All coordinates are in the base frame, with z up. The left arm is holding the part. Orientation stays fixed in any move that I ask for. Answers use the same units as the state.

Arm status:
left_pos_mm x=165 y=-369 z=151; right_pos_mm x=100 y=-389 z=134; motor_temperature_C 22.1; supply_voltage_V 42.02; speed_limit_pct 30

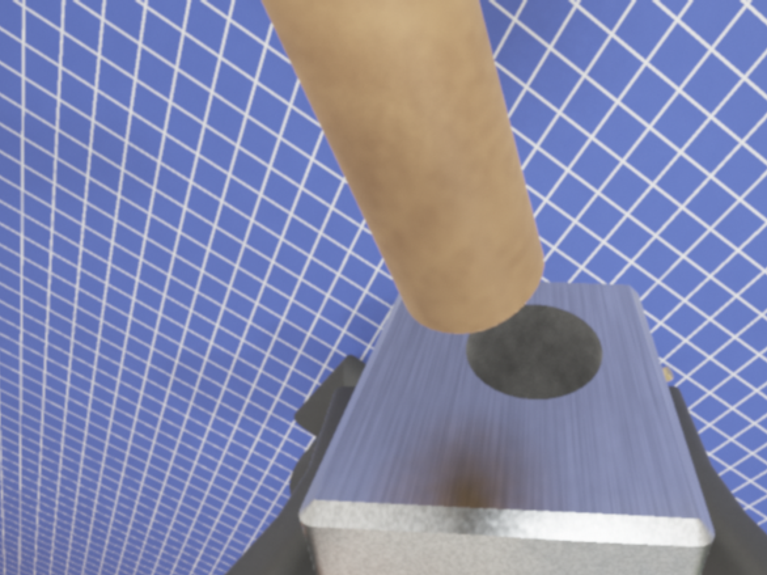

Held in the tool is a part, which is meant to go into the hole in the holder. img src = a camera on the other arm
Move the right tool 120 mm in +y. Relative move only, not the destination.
x=0 y=120 z=0
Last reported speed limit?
30%
